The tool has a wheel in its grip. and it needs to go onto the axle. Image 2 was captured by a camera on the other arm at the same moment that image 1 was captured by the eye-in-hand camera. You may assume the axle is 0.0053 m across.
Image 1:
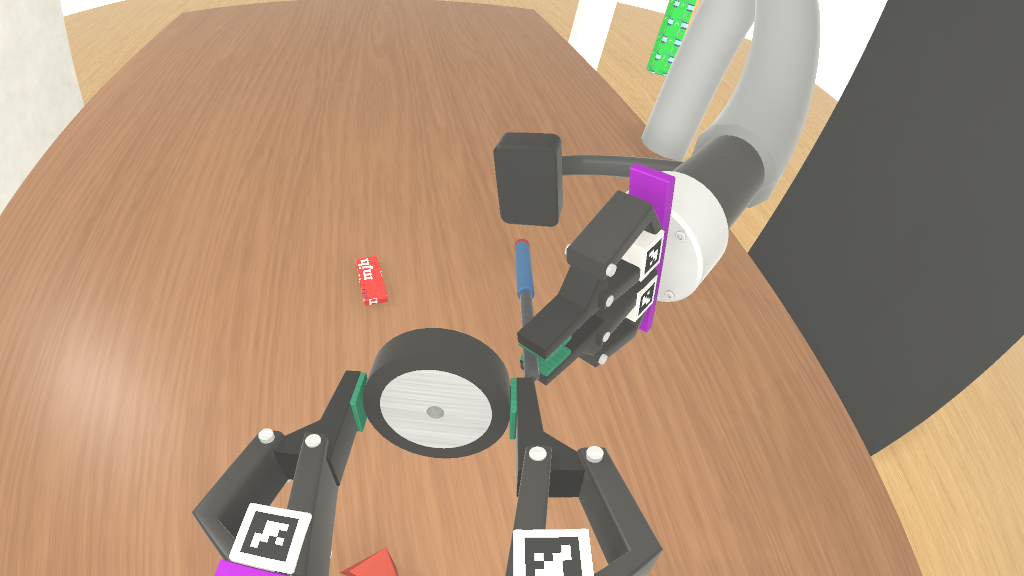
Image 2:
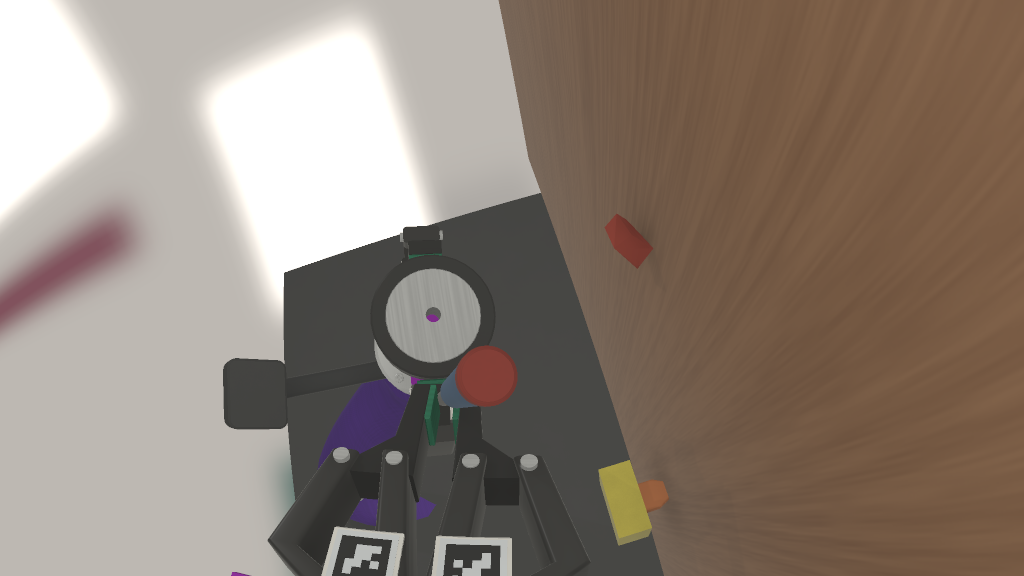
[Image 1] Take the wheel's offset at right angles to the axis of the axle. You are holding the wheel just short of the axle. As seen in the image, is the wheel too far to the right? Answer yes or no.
No
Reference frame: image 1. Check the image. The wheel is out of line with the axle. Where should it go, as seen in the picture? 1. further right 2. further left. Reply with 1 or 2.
1
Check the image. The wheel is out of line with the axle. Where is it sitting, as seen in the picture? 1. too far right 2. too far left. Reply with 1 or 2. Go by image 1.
2
